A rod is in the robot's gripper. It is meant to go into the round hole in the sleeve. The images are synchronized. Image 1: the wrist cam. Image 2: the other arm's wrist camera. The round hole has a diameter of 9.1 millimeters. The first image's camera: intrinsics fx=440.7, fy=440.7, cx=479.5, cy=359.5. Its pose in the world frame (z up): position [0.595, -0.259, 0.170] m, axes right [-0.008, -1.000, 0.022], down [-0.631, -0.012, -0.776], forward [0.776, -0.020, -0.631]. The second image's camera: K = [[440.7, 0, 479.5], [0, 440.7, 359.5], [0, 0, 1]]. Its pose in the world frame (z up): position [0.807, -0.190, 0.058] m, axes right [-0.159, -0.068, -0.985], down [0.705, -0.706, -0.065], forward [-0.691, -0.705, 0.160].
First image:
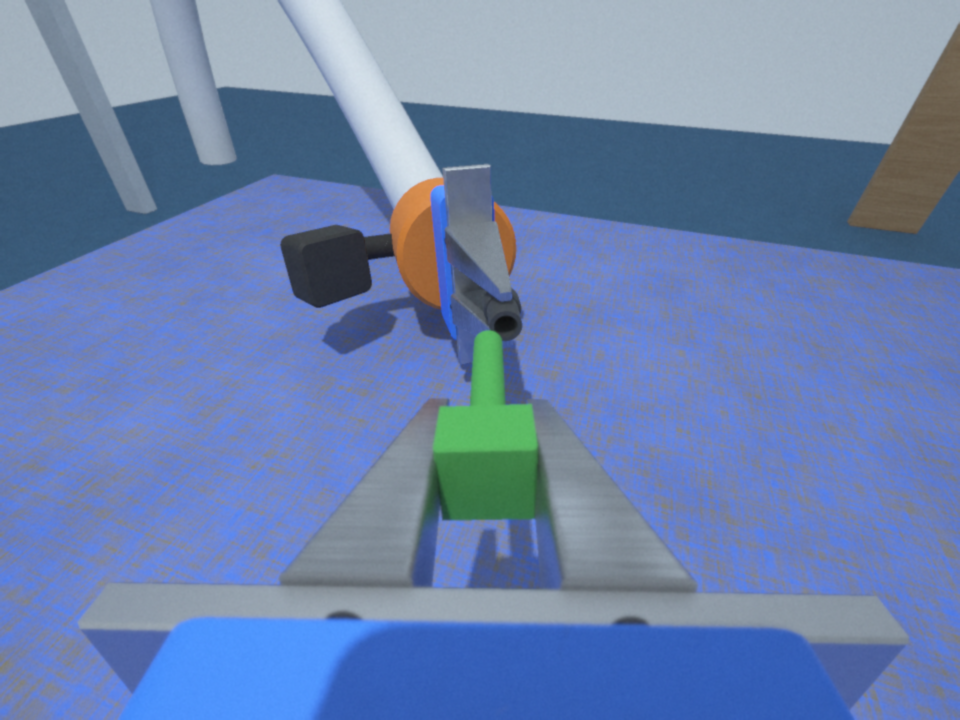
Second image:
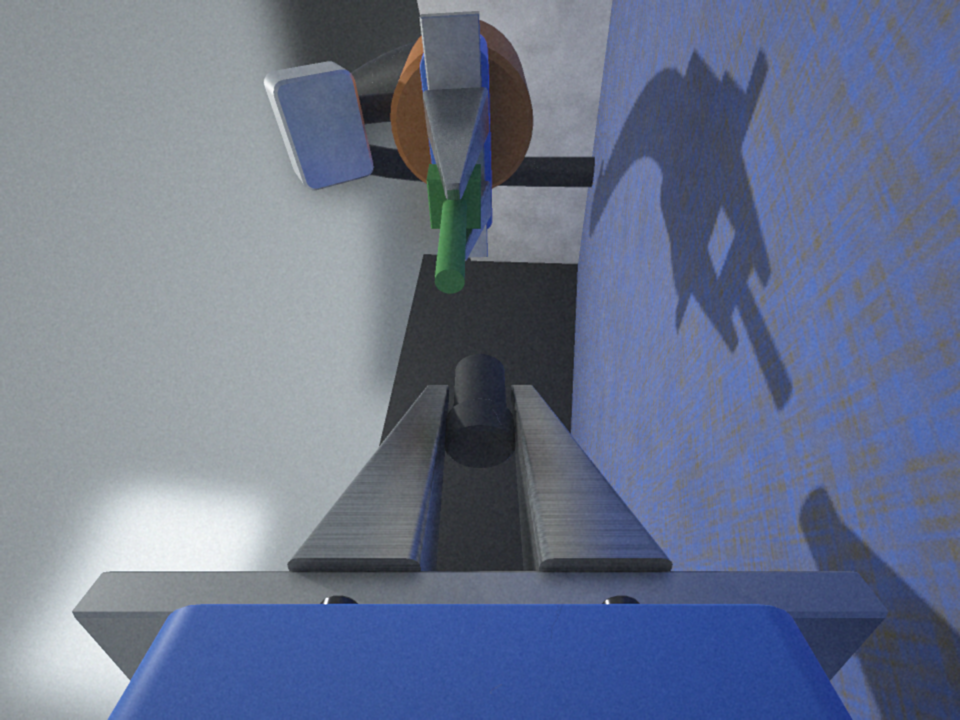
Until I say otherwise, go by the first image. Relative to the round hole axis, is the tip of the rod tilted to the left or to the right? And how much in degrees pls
right, 3 deg
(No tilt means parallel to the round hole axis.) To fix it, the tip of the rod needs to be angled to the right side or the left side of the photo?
It needs to be angled to the left side.
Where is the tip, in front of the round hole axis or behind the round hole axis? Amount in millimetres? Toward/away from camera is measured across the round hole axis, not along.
in front, 9.7 mm
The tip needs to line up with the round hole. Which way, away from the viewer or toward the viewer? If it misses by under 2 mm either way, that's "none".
away
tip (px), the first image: (488,343)
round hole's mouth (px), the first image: (505,326)
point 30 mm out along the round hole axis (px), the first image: (514,367)
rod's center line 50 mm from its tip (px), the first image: (487,454)
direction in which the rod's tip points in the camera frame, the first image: [0.02, -0.50, 0.87]
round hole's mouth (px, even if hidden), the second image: (480,371)
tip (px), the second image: (449,281)
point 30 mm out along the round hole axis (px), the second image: (480,302)
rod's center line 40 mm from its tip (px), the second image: (454,213)
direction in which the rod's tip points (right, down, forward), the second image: [0.01, 0.73, -0.69]
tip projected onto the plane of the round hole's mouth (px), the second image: (443,349)
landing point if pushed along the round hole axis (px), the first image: (483,305)
